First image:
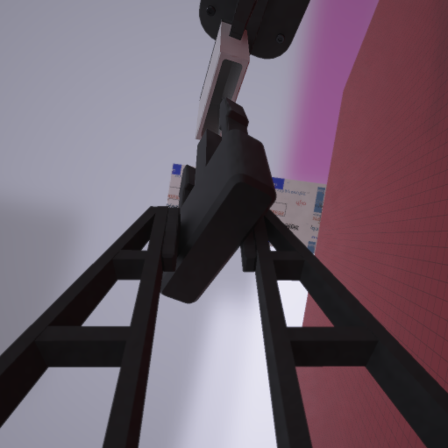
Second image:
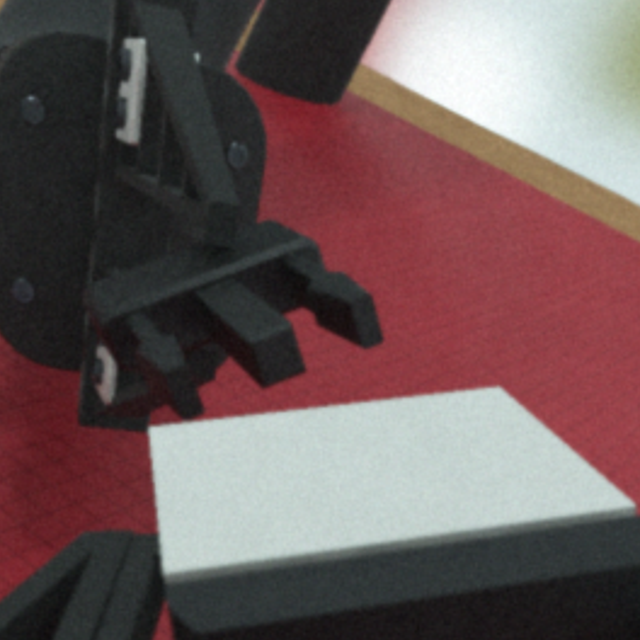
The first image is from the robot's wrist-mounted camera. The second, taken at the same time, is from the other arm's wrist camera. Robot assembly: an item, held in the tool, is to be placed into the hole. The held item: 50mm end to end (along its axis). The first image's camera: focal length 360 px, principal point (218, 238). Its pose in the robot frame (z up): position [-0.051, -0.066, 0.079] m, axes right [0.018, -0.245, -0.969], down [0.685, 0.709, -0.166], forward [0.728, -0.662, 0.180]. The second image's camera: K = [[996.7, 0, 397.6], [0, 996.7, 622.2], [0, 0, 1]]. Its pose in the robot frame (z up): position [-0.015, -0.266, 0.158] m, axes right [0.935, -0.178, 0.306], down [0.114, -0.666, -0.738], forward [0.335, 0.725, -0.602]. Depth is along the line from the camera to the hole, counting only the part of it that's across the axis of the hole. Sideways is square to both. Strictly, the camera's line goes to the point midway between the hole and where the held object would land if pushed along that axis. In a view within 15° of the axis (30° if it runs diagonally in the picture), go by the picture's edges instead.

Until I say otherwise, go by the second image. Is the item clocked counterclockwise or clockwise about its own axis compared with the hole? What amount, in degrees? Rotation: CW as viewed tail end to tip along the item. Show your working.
Across its tip, its midline runs from (173, 398) to (378, 317)
Matched to the hole, that would run from (166, 373) to (382, 341)
So it's rolled about 13° clockwise
=> Clockwise, 13°

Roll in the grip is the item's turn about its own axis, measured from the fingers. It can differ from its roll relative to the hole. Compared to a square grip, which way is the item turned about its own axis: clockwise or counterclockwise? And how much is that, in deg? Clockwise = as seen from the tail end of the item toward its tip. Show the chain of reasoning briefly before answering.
Across its tip, its midline runs from (173, 398) to (378, 317)
Square in the fingers, that would run from (165, 341) to (379, 371)
So it's rolled about 28° clockwise
=> Clockwise, 28°

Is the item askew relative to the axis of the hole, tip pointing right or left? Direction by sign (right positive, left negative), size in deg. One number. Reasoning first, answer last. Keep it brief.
Tip at (278, 357)
50 mm back along its center line: (189, 279)
If it were straight, that would be at (234, 276)
The difference has a component of 40.3 px left
At about 6.27 px/mm, that's 40.3 / 6.27 = 6.4 mm
Its tail end leans asin(6.4 / 50) = 7° that way, so its tip points right
=> +7

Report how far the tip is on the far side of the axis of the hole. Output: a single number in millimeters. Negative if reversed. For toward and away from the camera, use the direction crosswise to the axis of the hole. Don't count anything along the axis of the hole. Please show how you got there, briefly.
The second image: tip at (278, 357), hole at (333, 456)
The first image: tip at (211, 141), hole at (220, 103)
Let g be the gap along the axis, d the offset away from the second image's camera, and s the offset to the right in the second image
s ≈ -0.1 mm
In the second image it looks 13.3 mm out along the axis: 0.38 g - 0.92 d = 13.3
In the first image it looks 10.6 mm out along the axis: 0.44 g + 0.55 d + 0.71 s = 10.6
Solving: g = 27.9 mm, d = -2.9 mm
=> -2.9

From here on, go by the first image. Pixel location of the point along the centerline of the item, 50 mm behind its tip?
(211, 250)

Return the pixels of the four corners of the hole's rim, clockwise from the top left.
(223, 58), (243, 64), (217, 141), (200, 136)

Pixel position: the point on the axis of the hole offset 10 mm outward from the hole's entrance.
(219, 117)

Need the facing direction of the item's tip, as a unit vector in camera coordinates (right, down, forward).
[-0.02, -0.63, 0.78]

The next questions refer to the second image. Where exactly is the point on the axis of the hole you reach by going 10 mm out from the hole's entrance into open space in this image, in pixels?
(315, 424)

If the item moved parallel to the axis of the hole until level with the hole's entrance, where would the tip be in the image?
(319, 432)

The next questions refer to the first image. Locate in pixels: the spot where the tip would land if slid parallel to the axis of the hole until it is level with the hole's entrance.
(214, 98)
